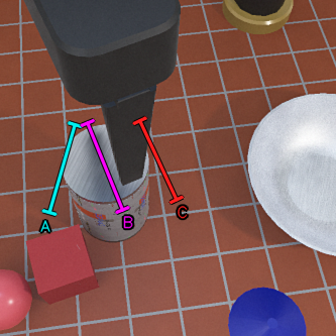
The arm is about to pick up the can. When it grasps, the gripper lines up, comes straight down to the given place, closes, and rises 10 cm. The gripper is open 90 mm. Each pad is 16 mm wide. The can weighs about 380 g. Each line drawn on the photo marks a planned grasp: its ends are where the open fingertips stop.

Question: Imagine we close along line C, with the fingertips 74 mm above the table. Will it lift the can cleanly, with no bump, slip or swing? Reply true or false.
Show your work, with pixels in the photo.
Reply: Open fingertips: (139, 120) and (176, 199)
Way in: clear.
Between the pads: nothing. They close 5 mm to the side of it.
Answer: false
